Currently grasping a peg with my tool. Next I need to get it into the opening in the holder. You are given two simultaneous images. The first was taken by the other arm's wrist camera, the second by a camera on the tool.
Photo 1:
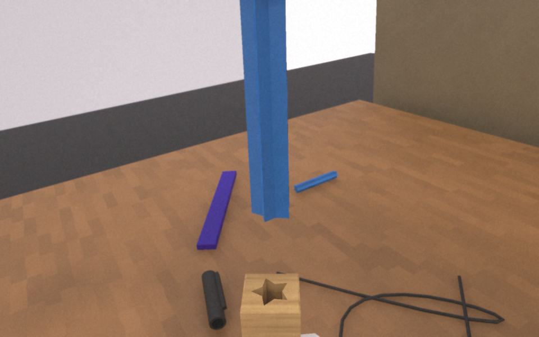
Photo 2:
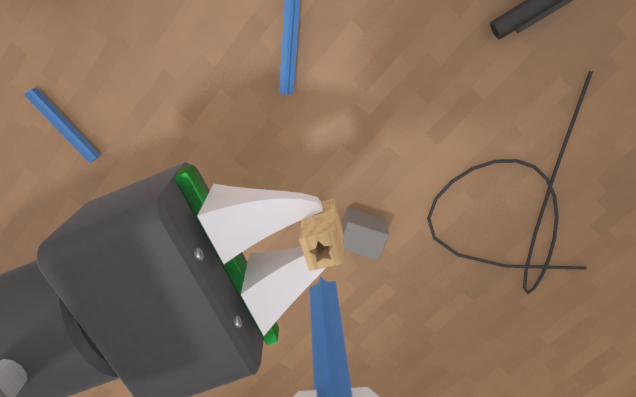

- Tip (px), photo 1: [272, 212]
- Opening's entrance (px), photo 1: [271, 291]
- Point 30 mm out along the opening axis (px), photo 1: [266, 187]
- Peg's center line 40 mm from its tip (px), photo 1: [265, 28]
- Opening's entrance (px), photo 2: [321, 252]
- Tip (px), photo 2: [323, 287]
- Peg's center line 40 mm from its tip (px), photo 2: [332, 374]
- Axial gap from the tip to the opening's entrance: 22.7 mm
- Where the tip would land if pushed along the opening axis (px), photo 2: [325, 253]
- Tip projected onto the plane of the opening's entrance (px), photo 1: [275, 288]
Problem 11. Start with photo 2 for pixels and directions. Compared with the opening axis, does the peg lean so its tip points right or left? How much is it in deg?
Left, 4.3 deg
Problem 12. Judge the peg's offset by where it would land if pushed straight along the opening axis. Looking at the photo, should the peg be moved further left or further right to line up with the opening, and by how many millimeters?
Further left, 1.3 mm
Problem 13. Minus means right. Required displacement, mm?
1.3 mm
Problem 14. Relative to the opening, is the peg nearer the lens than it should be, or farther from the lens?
Farther
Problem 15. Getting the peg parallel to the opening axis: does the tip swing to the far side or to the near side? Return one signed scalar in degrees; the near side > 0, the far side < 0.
1.4
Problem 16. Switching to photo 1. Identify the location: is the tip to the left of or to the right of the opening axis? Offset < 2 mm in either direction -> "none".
none
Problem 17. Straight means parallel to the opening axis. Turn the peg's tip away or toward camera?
away
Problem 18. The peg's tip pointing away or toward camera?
toward
